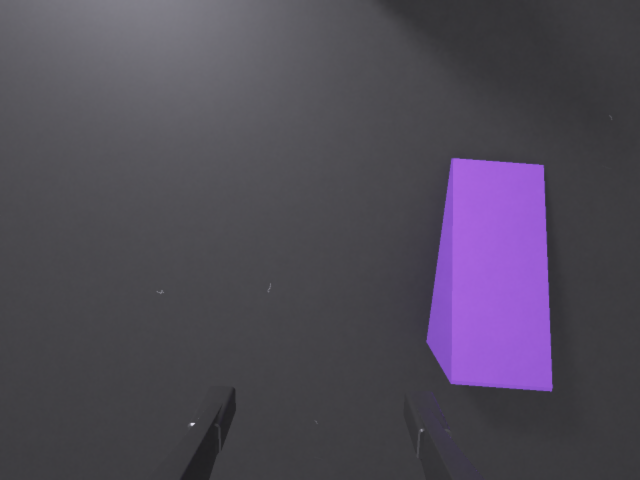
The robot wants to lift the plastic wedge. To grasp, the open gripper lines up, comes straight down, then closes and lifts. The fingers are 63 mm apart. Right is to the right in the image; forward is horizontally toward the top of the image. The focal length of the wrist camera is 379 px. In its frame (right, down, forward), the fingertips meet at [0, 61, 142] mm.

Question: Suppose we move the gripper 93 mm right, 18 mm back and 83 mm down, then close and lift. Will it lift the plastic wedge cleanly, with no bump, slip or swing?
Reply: Yes.

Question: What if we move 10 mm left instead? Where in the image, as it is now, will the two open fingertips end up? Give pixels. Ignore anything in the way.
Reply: [208, 399] and [376, 403]

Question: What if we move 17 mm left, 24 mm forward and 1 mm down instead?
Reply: [188, 339] and [360, 343]

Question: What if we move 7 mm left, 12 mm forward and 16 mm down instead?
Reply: [225, 350] and [379, 353]

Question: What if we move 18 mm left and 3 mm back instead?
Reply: [190, 405] and [356, 409]

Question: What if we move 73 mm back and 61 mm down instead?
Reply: [265, 450] and [376, 453]

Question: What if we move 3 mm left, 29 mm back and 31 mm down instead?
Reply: [246, 414] and [380, 417]

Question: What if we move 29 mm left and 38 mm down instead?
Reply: [193, 350] and [326, 353]

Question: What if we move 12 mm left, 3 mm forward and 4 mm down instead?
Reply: [207, 387] and [371, 391]
